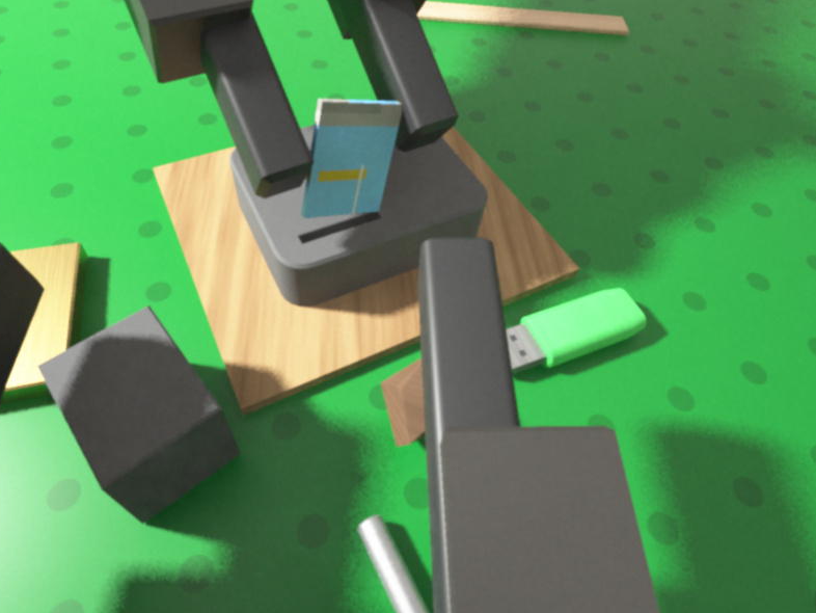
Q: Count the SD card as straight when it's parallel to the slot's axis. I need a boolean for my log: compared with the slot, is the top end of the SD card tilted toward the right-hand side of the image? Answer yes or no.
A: yes
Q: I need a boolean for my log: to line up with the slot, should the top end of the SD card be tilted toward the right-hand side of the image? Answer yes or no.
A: no
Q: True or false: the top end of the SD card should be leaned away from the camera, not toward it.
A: False
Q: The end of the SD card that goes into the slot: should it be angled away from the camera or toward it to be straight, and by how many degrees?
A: Away from the camera, 19°
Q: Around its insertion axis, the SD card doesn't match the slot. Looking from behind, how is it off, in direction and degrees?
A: Counter-clockwise by 3°
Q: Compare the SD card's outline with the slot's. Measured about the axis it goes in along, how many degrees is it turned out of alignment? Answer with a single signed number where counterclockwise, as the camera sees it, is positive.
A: +3 degrees
